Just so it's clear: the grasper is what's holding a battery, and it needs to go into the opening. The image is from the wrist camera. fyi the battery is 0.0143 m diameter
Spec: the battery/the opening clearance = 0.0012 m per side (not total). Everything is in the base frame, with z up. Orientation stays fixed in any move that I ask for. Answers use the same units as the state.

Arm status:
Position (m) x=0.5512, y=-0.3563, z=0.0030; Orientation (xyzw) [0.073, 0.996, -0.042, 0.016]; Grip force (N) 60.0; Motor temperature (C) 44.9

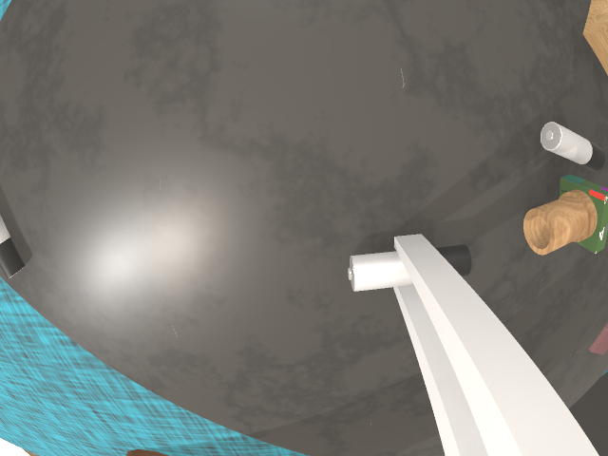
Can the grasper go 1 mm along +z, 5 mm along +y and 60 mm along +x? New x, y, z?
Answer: x=0.6112, y=-0.3513, z=0.0040
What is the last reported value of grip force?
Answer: 60.0 N
